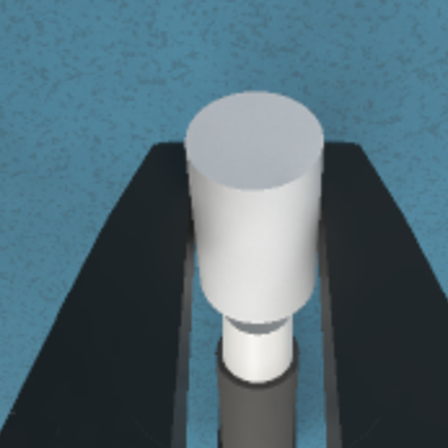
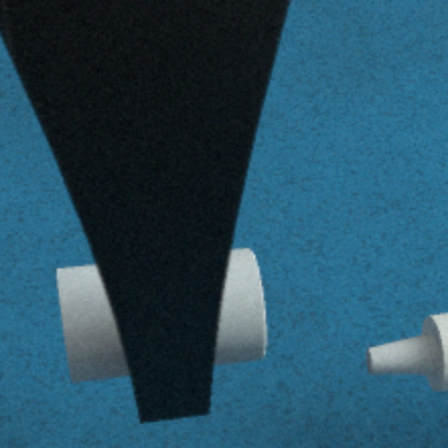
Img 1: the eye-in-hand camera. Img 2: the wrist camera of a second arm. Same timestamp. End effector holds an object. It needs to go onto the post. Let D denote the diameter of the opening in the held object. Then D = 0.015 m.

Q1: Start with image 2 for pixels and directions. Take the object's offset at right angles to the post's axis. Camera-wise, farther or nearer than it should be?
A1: Nearer
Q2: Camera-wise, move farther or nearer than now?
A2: Farther
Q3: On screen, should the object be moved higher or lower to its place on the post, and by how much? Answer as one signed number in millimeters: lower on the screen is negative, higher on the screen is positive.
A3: -11 mm
